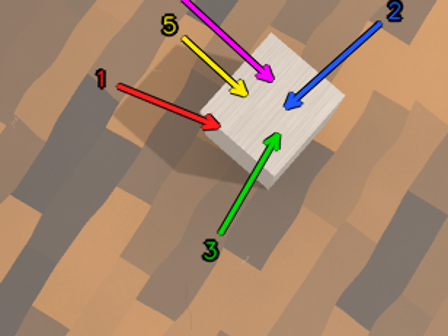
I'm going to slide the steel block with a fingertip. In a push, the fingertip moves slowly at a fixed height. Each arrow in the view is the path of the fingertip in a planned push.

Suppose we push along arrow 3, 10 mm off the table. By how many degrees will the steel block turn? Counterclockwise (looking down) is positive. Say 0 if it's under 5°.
31
